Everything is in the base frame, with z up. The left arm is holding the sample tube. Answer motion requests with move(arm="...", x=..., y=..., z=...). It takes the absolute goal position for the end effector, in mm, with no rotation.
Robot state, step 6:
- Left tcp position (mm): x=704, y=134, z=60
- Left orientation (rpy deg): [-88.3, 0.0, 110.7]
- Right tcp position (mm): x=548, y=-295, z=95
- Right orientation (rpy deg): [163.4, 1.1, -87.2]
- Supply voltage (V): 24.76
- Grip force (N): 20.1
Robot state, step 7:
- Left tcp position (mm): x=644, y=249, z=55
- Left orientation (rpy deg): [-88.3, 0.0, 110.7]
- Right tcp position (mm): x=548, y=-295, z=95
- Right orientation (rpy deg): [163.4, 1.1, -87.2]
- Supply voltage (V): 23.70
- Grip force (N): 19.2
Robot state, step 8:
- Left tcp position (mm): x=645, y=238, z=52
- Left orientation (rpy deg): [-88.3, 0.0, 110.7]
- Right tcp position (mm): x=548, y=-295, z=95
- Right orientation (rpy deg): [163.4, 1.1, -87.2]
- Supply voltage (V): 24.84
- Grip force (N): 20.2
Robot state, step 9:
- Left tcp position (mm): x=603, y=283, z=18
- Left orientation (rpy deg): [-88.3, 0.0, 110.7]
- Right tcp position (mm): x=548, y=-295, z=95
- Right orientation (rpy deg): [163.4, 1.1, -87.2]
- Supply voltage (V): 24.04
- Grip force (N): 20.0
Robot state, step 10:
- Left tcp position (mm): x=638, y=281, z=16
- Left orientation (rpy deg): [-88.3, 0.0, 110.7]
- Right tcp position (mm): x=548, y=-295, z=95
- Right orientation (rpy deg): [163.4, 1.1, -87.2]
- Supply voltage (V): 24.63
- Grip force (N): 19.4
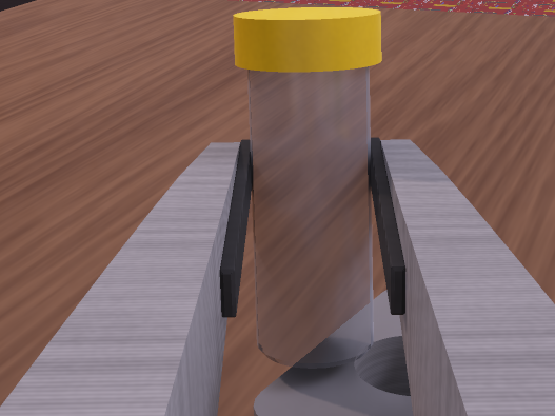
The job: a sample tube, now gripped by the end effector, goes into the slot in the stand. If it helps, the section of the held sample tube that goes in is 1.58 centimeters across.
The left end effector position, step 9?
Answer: x=603, y=283, z=18

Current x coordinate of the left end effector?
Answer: 638

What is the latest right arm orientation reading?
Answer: [163.4, 1.1, -87.2]

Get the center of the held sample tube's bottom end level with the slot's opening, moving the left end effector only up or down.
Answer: move(arm="left", x=638, y=281, z=14)
